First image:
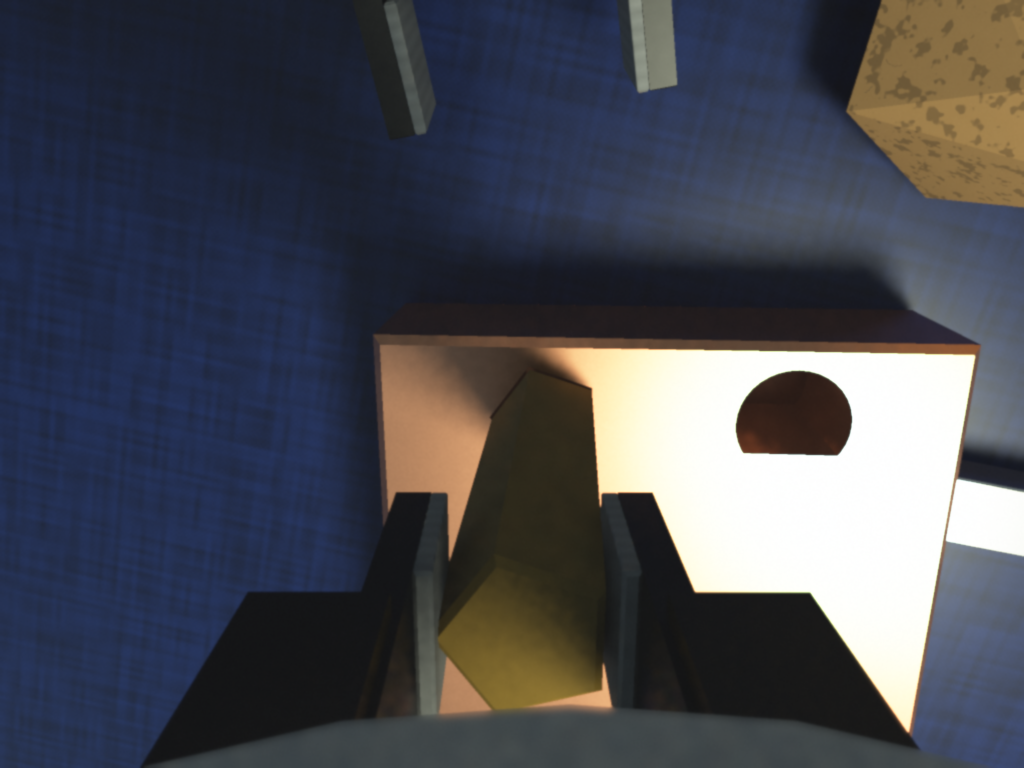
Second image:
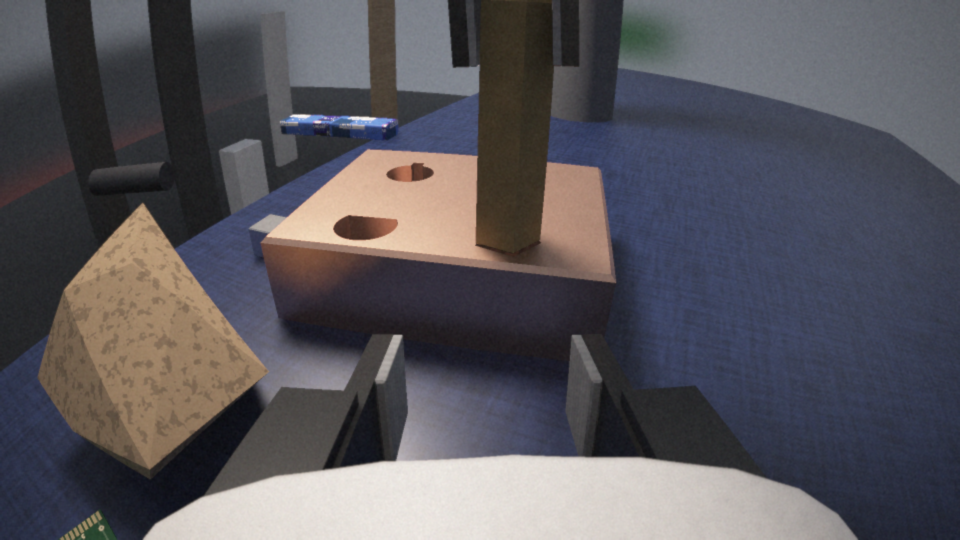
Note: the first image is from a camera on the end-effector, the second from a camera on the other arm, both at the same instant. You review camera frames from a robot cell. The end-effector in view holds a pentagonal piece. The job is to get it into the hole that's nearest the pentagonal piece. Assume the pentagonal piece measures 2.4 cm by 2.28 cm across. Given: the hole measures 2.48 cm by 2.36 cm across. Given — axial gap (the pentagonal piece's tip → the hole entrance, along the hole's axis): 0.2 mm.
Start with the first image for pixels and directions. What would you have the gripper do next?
It's lined up and straight, so slide it straight in.
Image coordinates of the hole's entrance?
(545, 418)
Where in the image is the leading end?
(546, 419)
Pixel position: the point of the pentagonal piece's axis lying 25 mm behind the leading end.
(542, 460)
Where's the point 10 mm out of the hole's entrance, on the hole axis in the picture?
(544, 434)
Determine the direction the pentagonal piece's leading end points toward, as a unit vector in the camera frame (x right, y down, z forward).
[0.08, -0.29, 0.95]
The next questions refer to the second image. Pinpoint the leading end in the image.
(506, 238)
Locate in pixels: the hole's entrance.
(506, 239)
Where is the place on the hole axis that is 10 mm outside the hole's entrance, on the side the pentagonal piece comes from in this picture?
(508, 214)
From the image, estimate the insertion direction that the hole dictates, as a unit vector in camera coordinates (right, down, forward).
[-0.02, 0.85, 0.53]
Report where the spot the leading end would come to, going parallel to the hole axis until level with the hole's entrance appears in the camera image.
(506, 238)
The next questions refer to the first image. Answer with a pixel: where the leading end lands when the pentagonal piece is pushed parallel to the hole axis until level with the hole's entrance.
(546, 418)
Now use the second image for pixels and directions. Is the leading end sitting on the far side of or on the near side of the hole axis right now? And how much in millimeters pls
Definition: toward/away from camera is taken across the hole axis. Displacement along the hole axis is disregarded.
0.0 mm
